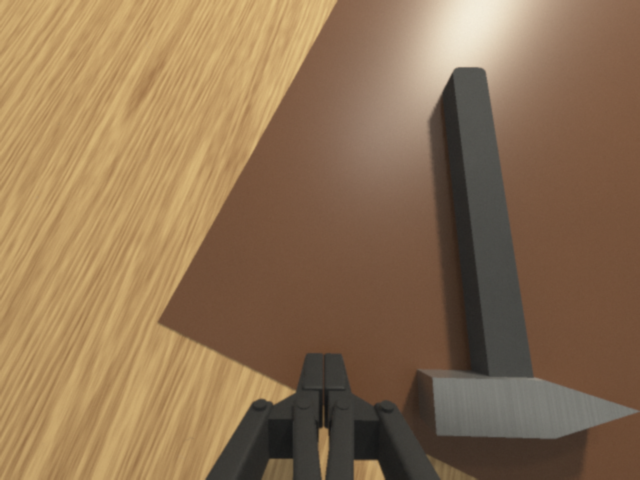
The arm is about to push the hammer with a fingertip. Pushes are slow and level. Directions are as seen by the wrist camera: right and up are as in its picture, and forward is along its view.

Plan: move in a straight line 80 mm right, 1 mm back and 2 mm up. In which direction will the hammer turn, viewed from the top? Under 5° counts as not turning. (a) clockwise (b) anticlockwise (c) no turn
c

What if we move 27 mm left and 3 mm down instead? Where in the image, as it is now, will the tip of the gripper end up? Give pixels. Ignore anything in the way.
(266, 377)

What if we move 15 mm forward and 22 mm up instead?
(323, 315)

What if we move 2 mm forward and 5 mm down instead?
(323, 379)
